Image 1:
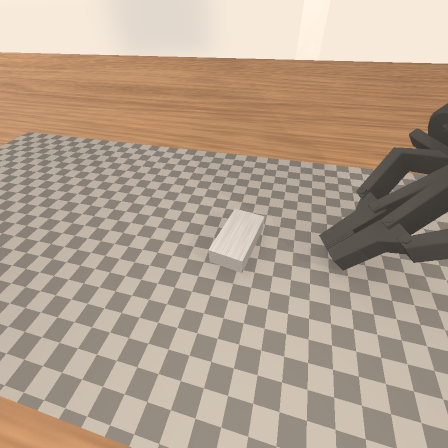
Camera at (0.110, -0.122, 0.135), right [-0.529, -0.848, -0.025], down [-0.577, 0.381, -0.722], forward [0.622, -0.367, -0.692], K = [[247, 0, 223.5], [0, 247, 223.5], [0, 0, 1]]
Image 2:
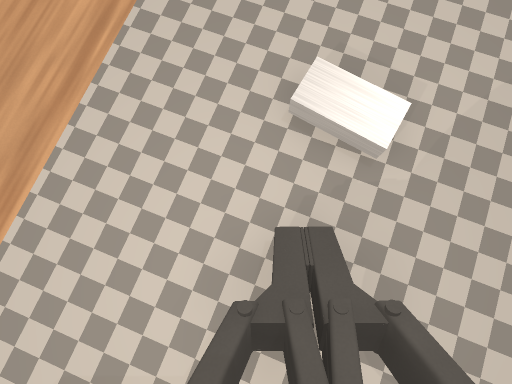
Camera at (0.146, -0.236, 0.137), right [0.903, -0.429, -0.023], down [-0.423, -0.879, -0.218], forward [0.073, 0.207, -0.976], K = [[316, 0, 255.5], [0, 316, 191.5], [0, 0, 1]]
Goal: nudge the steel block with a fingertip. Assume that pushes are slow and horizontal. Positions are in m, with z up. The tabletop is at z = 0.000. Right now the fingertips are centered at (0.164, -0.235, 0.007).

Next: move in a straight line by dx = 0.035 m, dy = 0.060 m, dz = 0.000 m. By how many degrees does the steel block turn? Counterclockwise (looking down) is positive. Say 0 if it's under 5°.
-45
